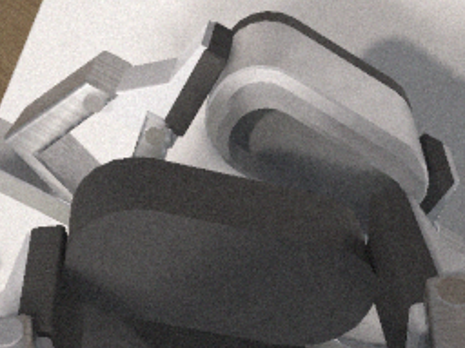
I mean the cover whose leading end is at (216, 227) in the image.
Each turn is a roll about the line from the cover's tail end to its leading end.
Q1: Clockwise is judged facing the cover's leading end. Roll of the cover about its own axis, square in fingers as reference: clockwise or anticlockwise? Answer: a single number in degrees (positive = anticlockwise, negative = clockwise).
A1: 23

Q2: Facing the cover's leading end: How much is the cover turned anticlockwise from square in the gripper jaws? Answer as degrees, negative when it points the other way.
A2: 23

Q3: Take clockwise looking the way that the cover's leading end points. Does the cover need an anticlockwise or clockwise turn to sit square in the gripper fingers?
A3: Anticlockwise
